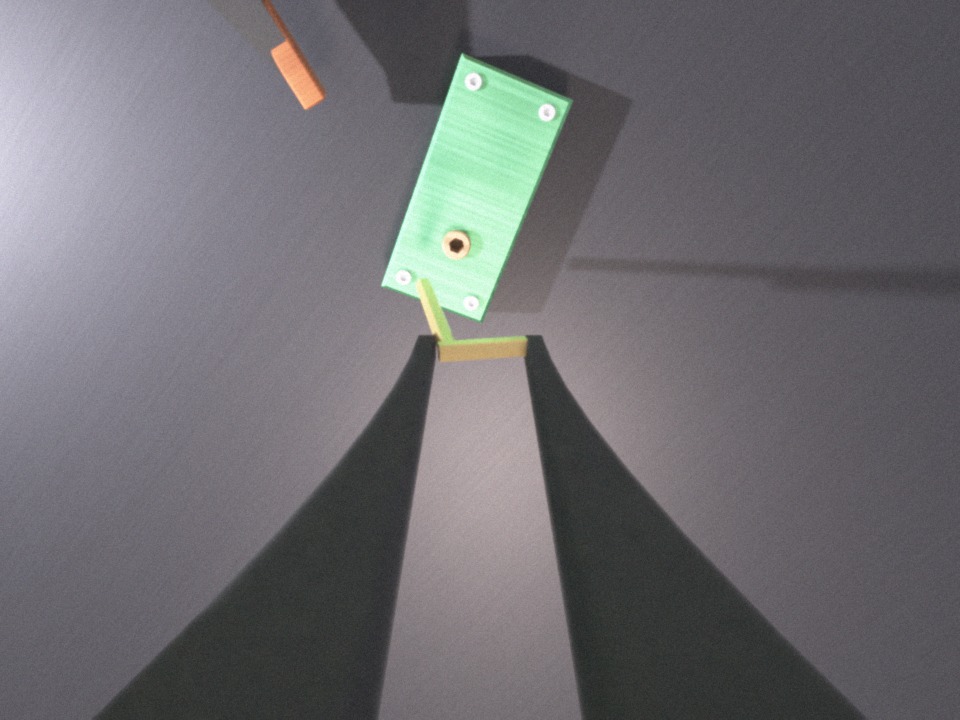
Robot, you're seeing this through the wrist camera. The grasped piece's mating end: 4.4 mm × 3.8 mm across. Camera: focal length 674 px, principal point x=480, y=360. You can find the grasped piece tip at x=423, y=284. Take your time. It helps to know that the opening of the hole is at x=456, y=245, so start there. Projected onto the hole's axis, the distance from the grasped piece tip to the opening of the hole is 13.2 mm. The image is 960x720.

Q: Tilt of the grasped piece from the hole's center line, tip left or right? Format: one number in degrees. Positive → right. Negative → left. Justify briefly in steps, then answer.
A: Tip at x=423, y=284
30 mm back along its center line: x=438, y=322
If it were straight, that would be at x=413, y=315
The difference has a component of 24.1 px right
At about 4.26 px/mm, that's 24.1 / 4.26 = 5.7 mm
Its back end leans asin(5.7 / 30) = 11° that way, so its tip points left
=> -11

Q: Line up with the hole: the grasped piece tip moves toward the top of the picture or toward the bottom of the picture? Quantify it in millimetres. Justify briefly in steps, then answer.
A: Tip at x=423, y=284, hole at x=456, y=245
Gap along the axis ≈ 13.2 mm
Pushed straight in, it lands at x=427, y=273
Its miss has a component of 28.0 px toward the bottom of the picture
Scale that way ≈ 3.39 px/mm
Offset = 28.0 / 3.39 = 8.3 mm
=> up, 8.3 mm

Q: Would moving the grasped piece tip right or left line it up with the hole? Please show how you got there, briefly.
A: Tip at x=423, y=284, hole at x=456, y=245
Gap along the axis ≈ 13.2 mm
Pushed straight in, it lands at x=427, y=273
Its miss has a component of 30.0 px left
Scale that way ≈ 3.43 px/mm
Offset = 30.0 / 3.43 = 8.7 mm
=> right

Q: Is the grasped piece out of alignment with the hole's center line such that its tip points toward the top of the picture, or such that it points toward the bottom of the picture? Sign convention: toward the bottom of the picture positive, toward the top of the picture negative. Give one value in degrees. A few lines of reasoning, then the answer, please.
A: Tip at x=423, y=284
30 mm back along its center line: x=438, y=322
If it were straight, that would be at x=413, y=315
The difference has a component of 7.1 px toward the bottom of the picture
At about 4.09 px/mm, that's 7.1 / 4.09 = 1.7 mm
Its back end leans asin(1.7 / 30) = 3° that way, so its tip points toward the top of the picture
=> -3

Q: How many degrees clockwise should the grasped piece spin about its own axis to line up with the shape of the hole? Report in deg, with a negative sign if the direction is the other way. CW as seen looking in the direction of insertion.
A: 21

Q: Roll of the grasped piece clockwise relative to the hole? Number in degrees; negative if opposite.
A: -21

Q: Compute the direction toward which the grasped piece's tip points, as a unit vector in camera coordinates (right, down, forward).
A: [-0.19, -0.40, 0.90]

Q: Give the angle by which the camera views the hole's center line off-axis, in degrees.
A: 11°

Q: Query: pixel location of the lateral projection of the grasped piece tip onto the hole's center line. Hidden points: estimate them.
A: x=454, y=254

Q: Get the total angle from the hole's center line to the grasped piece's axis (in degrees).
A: 11°
